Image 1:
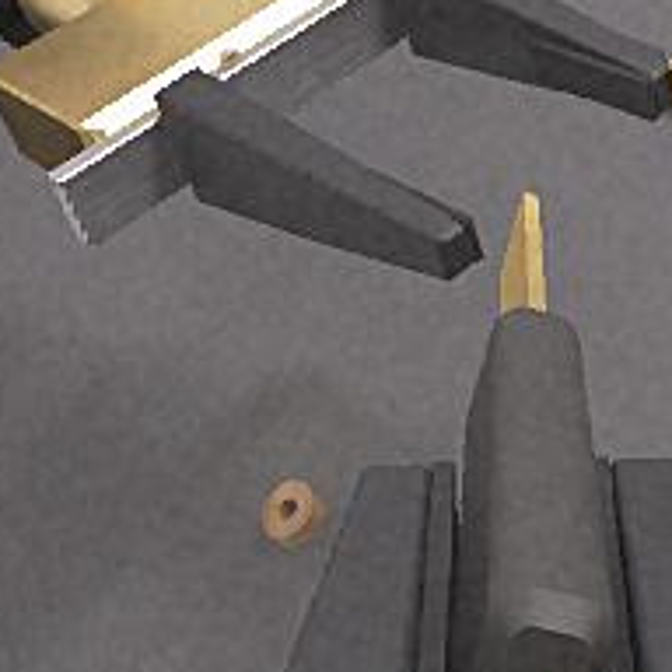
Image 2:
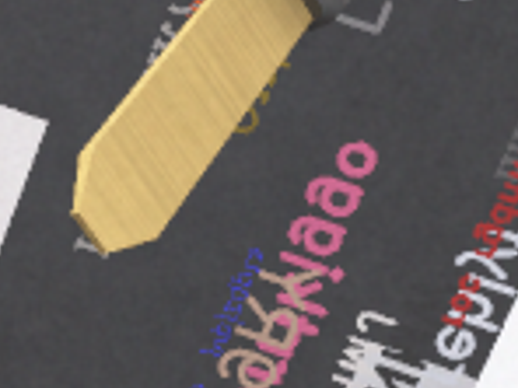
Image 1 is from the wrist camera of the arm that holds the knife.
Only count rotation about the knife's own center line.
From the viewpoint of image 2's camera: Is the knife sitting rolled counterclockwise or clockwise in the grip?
counterclockwise

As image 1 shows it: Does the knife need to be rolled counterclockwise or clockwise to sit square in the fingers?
counterclockwise

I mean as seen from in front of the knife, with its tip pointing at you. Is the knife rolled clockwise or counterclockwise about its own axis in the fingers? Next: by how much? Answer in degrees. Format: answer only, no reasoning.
17 degrees counterclockwise

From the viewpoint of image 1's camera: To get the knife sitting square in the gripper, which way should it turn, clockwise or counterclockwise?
counterclockwise
